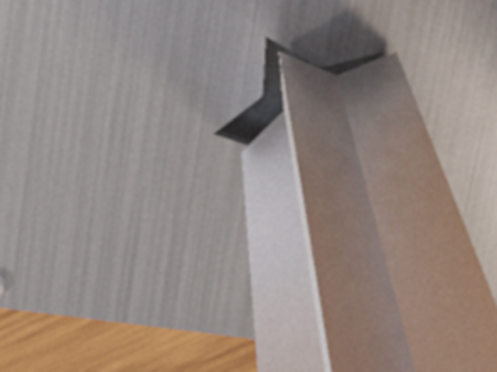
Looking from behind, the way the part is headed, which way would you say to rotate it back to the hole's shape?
Clockwise.
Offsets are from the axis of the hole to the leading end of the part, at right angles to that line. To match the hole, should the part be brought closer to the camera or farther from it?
Closer
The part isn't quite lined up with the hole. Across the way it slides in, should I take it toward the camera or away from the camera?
toward
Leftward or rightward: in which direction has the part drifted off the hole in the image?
Rightward
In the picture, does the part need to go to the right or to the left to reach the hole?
It needs to go to the left.
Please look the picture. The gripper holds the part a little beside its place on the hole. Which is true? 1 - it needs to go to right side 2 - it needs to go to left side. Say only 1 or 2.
2
